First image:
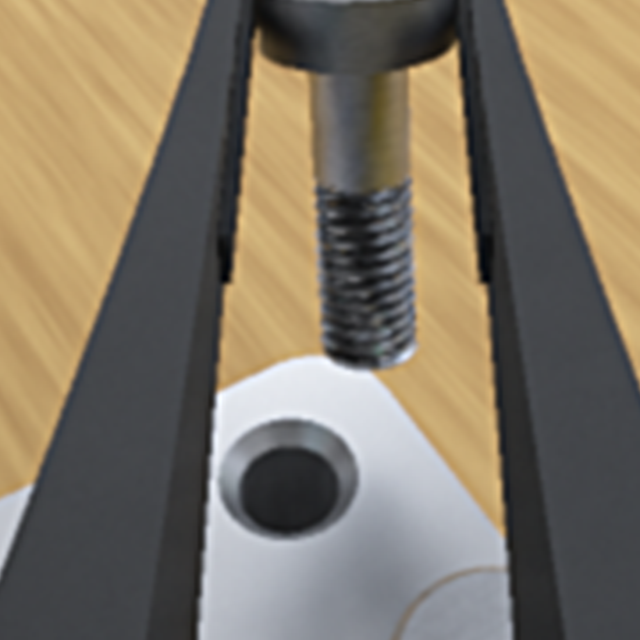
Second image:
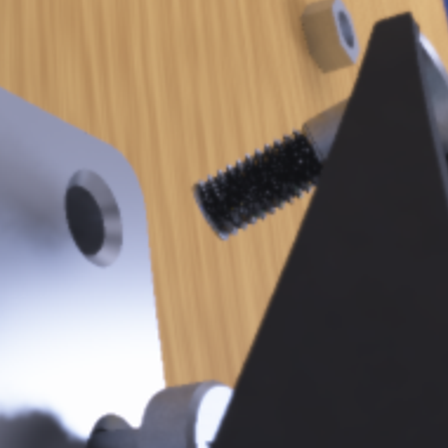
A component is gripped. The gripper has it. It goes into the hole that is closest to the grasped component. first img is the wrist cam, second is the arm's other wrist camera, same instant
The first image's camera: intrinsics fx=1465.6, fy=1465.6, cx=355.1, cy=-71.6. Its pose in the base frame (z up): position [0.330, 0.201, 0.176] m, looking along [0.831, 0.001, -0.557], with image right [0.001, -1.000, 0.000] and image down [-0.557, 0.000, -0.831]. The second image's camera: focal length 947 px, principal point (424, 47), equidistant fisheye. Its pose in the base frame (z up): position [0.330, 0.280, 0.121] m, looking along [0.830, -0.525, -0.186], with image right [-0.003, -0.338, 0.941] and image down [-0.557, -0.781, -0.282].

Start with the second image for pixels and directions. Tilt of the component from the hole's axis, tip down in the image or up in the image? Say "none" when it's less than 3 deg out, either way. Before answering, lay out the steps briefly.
Tip at (208, 213)
30 mm back along its center line: (384, 114)
If it were straight, that would be at (397, 163)
The difference has a component of 50.8 px up in the image
At about 7.0 px/mm, that's 50.8 / 7.0 = 7.3 mm
Its back end leans asin(7.3 / 30) = 14° that way, so its tip points down in the image
=> down

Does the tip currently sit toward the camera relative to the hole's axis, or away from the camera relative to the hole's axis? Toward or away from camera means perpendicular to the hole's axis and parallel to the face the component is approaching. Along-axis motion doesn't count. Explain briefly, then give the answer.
The second image: tip at (208, 213), hole at (94, 217)
The first image: tip at (369, 348), hole at (288, 476)
Let g be the gap along the axis, d the offset away from the second image's camera, and s the offset downward in the second image
s ≈ 3.4 mm
In the second image it looks 16.5 mm out along the axis: 0.84 g + 0.54 d - 0.01 s = 16.5
In the first image it looks 8.7 mm across the axis (right is positive): 0.67 d + 0.74 s = 8.7
Solving: g = 13.7 mm, d = 9.2 mm
=> away

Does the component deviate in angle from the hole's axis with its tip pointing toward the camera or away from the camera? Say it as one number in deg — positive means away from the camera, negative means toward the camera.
-15
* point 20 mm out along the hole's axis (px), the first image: (283, 346)
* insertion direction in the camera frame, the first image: [0.00, 0.83, 0.56]
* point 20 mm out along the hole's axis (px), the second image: (213, 186)
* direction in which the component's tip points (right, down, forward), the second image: [-0.87, 0.49, -0.09]
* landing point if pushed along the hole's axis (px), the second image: (131, 232)
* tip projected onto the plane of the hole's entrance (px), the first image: (368, 435)

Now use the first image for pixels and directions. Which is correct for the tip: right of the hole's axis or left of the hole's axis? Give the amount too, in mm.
right, 8.5 mm

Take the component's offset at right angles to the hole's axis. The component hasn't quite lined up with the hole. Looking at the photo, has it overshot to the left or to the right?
It has overshot to the right.
